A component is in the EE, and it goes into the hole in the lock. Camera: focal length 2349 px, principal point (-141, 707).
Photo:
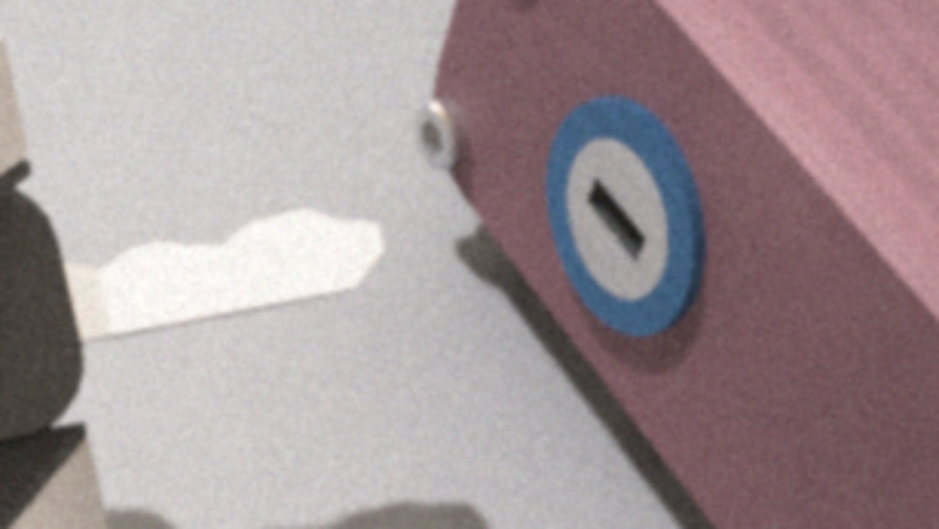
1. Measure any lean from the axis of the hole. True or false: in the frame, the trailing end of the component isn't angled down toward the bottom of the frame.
True
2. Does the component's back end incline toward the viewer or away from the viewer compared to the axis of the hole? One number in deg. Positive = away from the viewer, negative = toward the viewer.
5.6
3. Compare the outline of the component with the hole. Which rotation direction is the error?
Clockwise
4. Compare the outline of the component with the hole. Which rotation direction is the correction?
Counterclockwise
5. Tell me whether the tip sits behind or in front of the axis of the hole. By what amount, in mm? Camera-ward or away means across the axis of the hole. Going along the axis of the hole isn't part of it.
behind, 2.1 mm
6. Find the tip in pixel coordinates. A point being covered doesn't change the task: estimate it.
(374, 240)
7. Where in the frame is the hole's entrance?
(616, 219)
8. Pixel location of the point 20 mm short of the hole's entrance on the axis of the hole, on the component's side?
(398, 288)
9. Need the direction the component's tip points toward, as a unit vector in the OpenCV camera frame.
[0.97, -0.21, 0.13]
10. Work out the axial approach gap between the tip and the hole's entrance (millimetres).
19.8 mm
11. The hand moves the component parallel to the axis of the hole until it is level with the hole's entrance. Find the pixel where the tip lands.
(588, 174)
